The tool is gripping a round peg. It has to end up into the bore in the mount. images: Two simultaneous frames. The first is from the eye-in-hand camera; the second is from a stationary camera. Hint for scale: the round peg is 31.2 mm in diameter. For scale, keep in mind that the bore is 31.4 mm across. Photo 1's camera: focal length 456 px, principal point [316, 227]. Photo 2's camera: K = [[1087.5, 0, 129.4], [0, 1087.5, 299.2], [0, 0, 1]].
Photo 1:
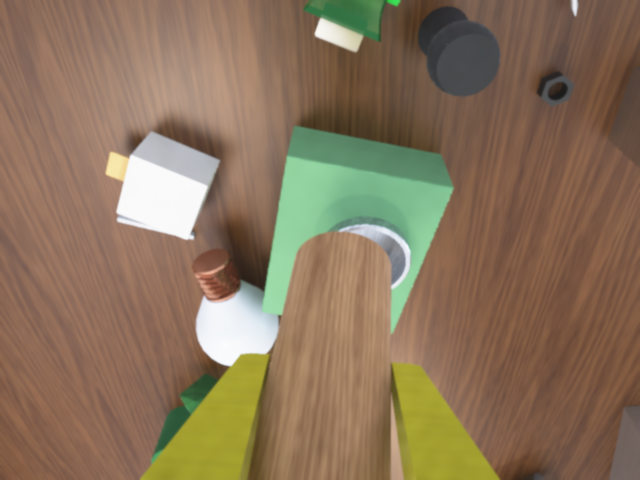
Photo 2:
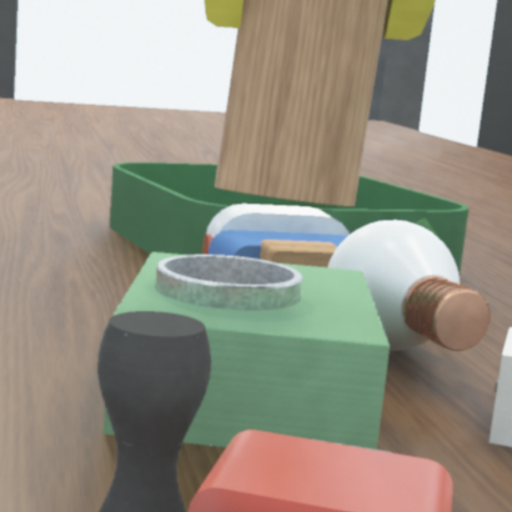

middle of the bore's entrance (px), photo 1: [364, 263]
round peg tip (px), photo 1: [342, 267]
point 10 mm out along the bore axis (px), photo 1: [364, 281]
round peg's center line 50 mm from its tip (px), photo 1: [325, 416]
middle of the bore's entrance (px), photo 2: [229, 269]
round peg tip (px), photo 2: [284, 196]
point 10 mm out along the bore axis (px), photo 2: [233, 228]
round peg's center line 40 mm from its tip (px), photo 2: [311, 13]
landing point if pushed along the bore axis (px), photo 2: [275, 285]
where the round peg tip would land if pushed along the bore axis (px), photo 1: [342, 230]
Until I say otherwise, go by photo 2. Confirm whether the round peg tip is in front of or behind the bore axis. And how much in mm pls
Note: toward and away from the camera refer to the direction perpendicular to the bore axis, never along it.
in front, 13.1 mm
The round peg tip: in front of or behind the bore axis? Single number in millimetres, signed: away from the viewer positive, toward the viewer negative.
-13.1
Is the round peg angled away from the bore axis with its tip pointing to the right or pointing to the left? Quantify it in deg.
left, 3°
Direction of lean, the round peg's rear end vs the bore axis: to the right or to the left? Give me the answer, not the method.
right
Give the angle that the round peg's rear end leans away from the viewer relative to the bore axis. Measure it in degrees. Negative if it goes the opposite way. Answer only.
6
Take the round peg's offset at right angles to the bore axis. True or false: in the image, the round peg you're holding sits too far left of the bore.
False
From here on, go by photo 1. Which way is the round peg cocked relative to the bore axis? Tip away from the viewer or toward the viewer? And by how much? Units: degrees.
toward, 5°
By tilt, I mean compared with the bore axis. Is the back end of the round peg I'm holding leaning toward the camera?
No.
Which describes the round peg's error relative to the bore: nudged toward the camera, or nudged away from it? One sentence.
It's nudged toward the camera.
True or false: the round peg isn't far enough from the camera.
True
